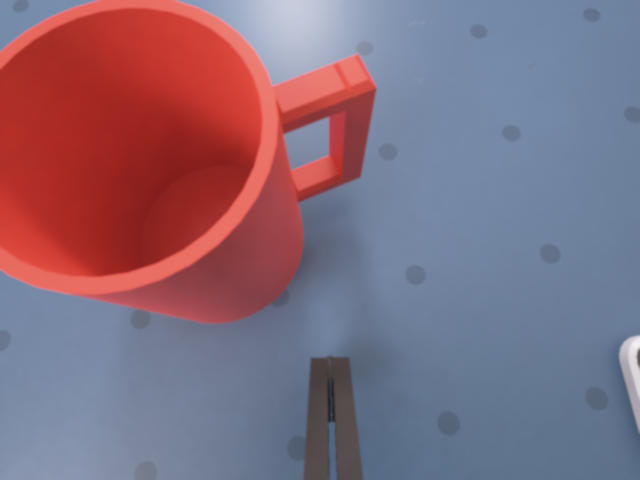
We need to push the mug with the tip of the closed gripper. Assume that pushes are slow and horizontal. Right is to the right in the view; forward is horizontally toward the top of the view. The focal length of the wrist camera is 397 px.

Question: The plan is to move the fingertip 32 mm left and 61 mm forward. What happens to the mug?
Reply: It slides, and turns counterclockwise by about 15° (seen from above).

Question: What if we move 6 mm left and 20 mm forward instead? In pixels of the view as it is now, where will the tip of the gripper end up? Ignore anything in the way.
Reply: (315, 322)

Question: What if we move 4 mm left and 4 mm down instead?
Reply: (319, 375)
